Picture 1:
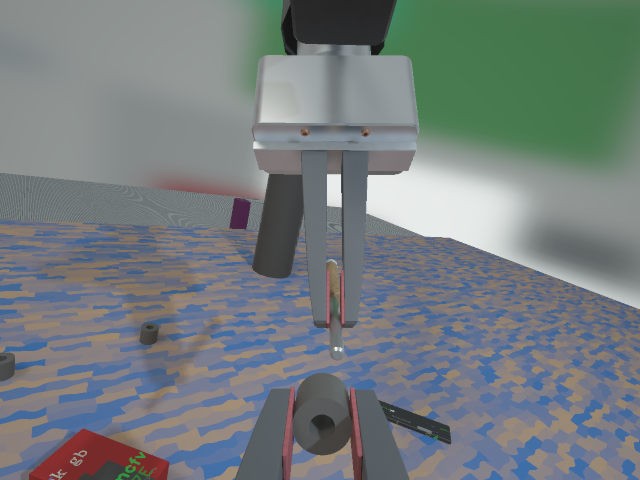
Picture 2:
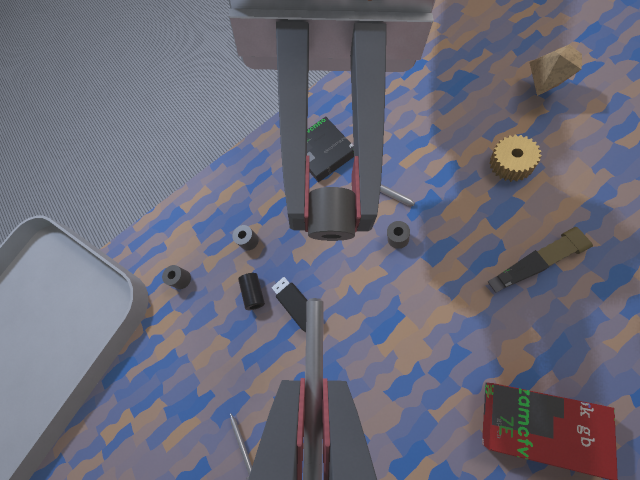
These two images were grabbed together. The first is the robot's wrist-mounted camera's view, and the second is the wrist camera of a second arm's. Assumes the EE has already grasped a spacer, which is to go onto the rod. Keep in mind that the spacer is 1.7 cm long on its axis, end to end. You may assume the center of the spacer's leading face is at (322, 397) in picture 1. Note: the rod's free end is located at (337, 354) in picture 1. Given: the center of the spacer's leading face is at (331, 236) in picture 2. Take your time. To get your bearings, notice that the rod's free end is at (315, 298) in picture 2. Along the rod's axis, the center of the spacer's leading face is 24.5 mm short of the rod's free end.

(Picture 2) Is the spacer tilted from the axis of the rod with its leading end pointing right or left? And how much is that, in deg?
0°

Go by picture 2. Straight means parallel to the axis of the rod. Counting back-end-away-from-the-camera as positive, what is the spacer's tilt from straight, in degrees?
-6 degrees

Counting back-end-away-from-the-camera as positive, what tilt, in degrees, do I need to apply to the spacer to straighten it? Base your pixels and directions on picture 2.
6 degrees

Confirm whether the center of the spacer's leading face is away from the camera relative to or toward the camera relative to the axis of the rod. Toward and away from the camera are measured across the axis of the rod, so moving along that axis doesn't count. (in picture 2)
away

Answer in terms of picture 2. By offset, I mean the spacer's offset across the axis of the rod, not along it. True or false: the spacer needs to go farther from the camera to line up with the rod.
False
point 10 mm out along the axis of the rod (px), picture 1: (338, 367)
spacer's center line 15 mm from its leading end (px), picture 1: (322, 423)
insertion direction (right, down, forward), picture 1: [0.01, -0.18, 0.98]
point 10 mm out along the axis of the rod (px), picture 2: (315, 271)
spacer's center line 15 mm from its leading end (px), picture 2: (331, 199)
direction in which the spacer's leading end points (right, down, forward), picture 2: [-0.02, 0.98, -0.19]
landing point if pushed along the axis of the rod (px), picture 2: (331, 300)
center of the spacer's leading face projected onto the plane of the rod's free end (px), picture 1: (322, 361)

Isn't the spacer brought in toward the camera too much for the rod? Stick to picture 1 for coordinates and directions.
No

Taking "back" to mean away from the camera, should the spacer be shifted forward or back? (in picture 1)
forward

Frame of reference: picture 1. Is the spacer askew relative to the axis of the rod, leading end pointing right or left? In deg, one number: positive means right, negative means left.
0
